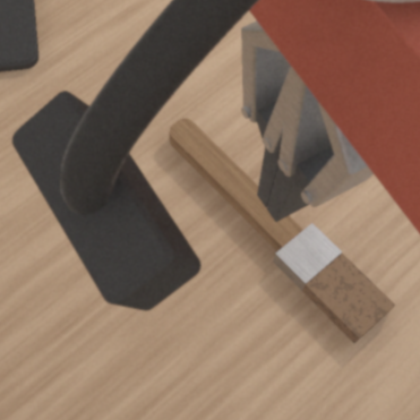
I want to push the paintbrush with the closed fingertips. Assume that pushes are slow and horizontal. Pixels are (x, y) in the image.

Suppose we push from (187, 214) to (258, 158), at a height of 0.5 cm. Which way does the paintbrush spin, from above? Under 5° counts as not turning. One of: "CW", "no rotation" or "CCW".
CW
